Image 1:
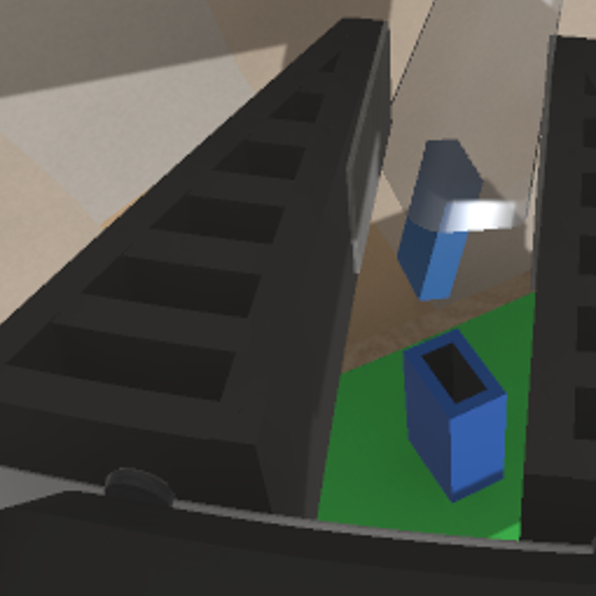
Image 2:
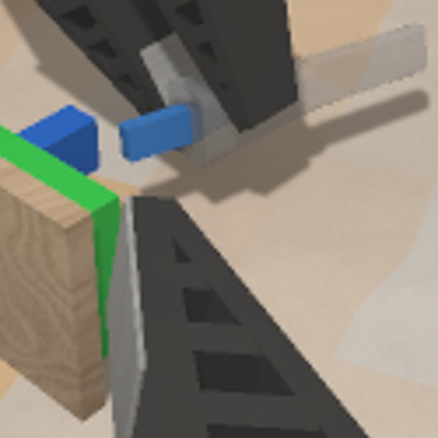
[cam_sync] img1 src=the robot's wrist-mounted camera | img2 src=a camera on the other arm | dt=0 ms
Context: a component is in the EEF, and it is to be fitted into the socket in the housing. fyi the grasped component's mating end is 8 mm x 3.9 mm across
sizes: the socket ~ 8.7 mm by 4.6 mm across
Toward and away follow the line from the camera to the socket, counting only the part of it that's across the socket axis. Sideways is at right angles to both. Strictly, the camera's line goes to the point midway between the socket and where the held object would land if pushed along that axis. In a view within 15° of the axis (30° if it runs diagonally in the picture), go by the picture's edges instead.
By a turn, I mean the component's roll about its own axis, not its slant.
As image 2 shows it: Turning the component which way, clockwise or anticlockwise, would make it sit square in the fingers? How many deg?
28.4° anticlockwise

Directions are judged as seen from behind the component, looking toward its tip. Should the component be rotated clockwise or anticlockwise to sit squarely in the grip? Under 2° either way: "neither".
clockwise

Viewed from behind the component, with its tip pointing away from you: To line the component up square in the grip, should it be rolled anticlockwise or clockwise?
clockwise

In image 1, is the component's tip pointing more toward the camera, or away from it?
away

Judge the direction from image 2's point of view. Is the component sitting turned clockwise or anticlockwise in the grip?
clockwise
